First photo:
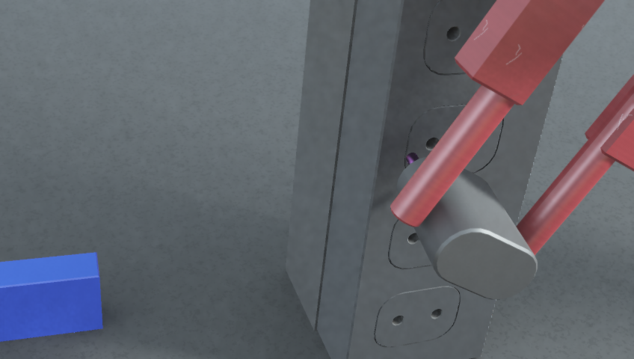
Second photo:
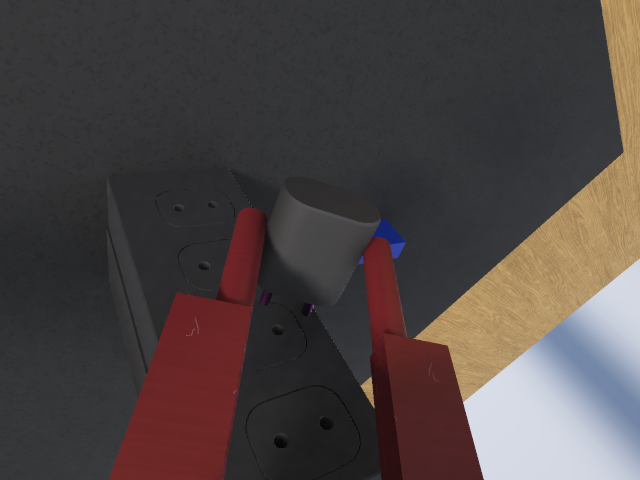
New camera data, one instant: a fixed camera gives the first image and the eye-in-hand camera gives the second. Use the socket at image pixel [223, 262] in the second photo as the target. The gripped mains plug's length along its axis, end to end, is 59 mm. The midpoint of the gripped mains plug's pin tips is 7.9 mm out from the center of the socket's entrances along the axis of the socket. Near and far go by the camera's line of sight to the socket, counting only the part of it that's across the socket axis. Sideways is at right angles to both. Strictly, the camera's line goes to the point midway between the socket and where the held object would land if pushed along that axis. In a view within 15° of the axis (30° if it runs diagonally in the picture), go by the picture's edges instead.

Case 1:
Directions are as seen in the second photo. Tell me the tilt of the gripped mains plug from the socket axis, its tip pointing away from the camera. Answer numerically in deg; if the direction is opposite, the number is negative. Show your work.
Tip at [284, 308]
50 mm back along its center line: [325, 218]
If it were straight, that would be at [311, 220]
The difference has a component of 5.6 px further from the camera
At about 1.58 px/mm, that's 5.6 / 1.58 = 3.5 mm
Its tail end leans asin(3.5 / 50) = 4° that way, so its tip points nearer to the camera
Answer: -4

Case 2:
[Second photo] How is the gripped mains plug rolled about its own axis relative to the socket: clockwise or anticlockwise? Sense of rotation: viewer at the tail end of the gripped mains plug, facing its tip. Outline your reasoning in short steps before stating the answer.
Across its tip, its midline runs from [259, 301] to [309, 314]
Matched to the socket, that would run from [261, 311] to [306, 304]
So it's rolled about 29° clockwise
Answer: clockwise

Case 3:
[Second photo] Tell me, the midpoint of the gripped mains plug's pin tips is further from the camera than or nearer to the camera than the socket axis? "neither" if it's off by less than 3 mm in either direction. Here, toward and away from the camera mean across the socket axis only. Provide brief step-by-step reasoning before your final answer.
The second photo: tip at [284, 308], socket at [223, 262]
The first photo: tip at [430, 166], socket at [434, 235]
Let g be the gap along the axis, d the offset away from the second photo's camera, and s the offset to the right in the second photo
s ≈ 32.2 mm
In the second photo it looks -15.7 mm out along the axis: 0.72 g + 0.69 d - 0.07 s = -15.7
In the first photo it looks 13.9 mm across the axis (right is positive): -0.93 d - 0.37 s = 13.9
Solving: g = 7.9 mm, d = -27.8 mm
Answer: nearer

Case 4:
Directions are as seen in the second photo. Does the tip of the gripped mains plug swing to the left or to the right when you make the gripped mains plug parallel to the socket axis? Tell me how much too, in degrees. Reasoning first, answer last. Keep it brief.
Tip at [284, 308]
50 mm back along its center line: [325, 218]
If it were straight, that would be at [311, 220]
The difference has a component of 13.4 px to the right
At about 2.65 px/mm, that's 13.4 / 2.65 = 5.1 mm
Its tail end leans asin(5.1 / 50) = 6° that way, so its tip points to the left
Answer: right, 6°

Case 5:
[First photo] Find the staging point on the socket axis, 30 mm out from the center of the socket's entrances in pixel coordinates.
[468, 281]

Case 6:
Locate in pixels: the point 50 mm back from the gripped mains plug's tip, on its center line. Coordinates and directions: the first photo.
[477, 249]

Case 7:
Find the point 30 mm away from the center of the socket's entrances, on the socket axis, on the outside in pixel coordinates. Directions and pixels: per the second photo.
[231, 214]

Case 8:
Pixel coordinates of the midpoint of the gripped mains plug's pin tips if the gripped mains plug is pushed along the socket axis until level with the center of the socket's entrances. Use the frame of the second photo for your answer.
[281, 319]

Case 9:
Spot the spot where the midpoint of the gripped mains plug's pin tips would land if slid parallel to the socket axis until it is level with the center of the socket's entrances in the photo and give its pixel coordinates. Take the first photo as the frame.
[421, 155]

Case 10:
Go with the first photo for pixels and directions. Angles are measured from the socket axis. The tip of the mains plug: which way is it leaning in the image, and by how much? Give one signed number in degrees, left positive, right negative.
-6°
